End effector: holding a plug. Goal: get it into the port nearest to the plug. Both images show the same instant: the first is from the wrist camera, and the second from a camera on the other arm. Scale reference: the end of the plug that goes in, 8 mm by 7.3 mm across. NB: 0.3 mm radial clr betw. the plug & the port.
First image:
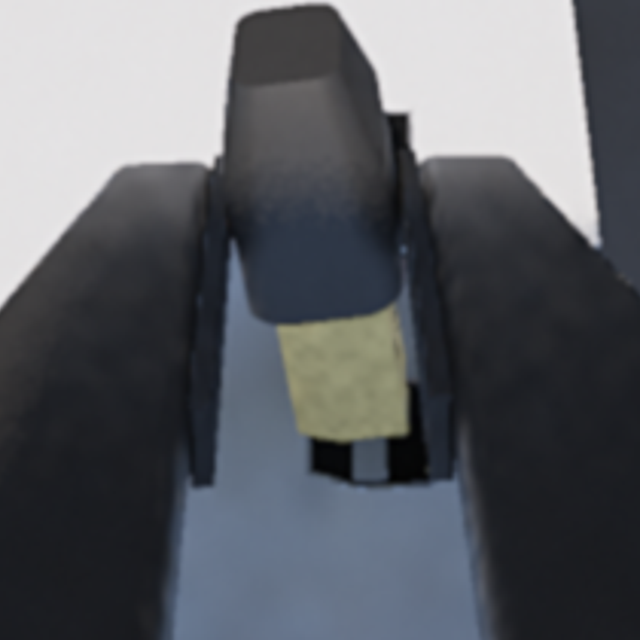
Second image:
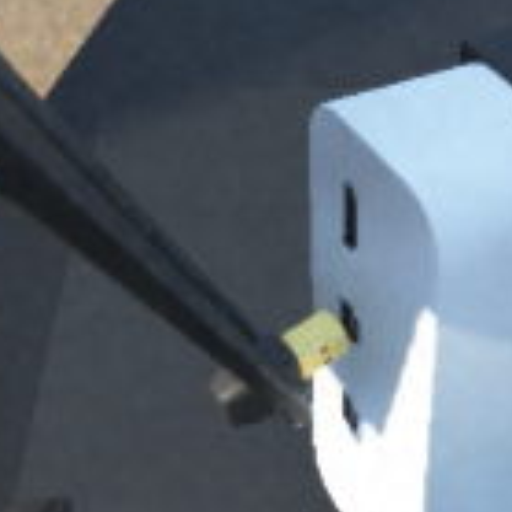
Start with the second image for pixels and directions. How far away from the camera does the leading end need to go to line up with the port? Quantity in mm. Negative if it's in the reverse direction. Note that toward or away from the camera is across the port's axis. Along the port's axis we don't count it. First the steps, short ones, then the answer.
The second image: leading end at (338, 330), port at (349, 322)
The first image: leading end at (353, 402), port at (368, 434)
Let g be the gap along the axis, d the offset away from the second image's camera, and s the offset downward in the second image
s ≈ 1.0 mm
In the second image it looks 2.6 mm out along the axis: 0.93 g + 0.36 d = 2.6
In the first image it looks -1.0 mm across the axis (right is positive): 0.72 d - 0.69 s = -1.0
Solving: g = 3.0 mm, d = -0.4 mm
=> +0.4
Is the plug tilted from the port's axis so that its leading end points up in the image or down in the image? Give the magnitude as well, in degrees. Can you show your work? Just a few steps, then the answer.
Leading end at (338, 330)
20 mm back along its center line: (258, 382)
If it were straight, that would be at (249, 361)
The difference has a component of 22.9 px down in the image
At about 5.03 px/mm, that's 22.9 / 5.03 = 4.6 mm
Its tail end leans asin(4.6 / 20) = 13° that way, so its leading end points up in the image
=> Up, 13 deg
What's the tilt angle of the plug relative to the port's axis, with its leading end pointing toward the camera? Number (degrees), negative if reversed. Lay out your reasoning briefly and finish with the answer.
If it were straight, the plug would be seen about 69° from end-on
It's seen about 74° from end-on
Its tail end leans 74 - 69 = 5° away from the camera, so its leading end points toward the camera
=> +5
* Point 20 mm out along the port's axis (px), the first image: (360, 240)
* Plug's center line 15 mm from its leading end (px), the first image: (320, 225)
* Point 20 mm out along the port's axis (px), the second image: (261, 352)
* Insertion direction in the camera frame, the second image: [0.88, -0.33, 0.34]
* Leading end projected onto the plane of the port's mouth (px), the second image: (351, 326)
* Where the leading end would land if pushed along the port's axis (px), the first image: (354, 430)
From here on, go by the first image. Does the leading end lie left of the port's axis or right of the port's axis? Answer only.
Left
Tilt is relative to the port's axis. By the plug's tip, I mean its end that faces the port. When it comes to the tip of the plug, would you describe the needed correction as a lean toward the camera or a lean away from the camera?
Away
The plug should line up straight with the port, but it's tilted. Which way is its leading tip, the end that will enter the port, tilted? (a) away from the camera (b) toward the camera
b
